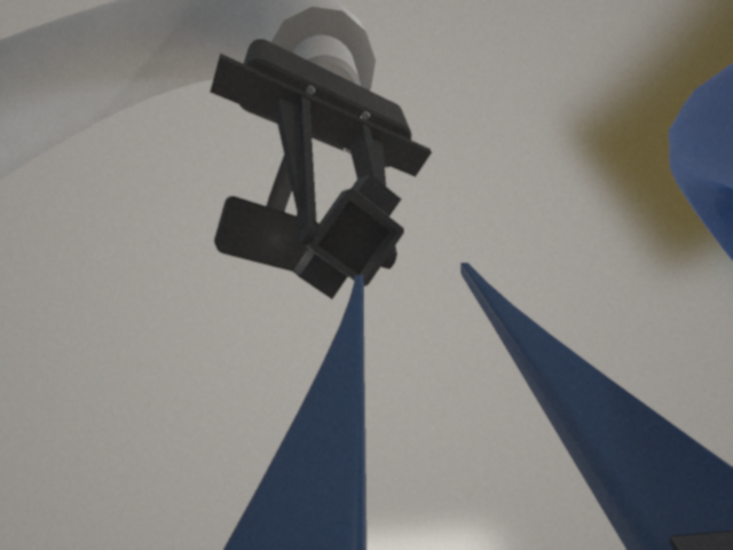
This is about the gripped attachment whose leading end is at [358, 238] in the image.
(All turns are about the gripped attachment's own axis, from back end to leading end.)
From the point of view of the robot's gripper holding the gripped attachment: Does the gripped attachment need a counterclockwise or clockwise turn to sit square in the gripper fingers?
clockwise
